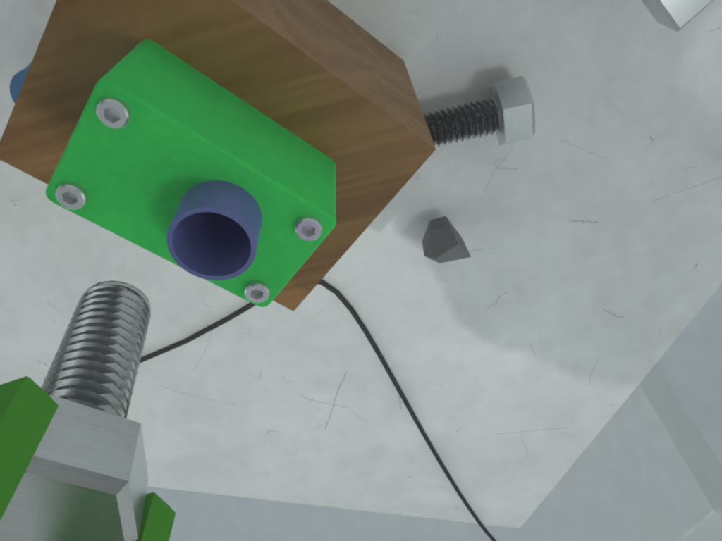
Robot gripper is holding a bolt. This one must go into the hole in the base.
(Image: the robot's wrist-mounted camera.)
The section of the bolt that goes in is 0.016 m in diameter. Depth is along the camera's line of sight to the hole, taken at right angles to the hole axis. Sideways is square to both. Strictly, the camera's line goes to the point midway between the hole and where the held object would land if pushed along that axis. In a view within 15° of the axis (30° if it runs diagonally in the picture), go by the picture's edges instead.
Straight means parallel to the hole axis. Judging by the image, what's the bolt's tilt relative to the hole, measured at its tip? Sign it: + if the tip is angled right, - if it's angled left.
-5°
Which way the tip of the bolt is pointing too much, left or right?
It points too much to the left.
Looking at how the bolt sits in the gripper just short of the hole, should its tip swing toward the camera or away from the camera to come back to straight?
Its tip should swing 7° toward the camera.
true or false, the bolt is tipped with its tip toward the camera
false
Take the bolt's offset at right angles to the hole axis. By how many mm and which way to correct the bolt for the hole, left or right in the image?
14.1 mm right
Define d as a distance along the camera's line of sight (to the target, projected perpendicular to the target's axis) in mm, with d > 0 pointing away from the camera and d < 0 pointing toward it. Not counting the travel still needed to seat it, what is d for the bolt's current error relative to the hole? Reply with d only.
24.2
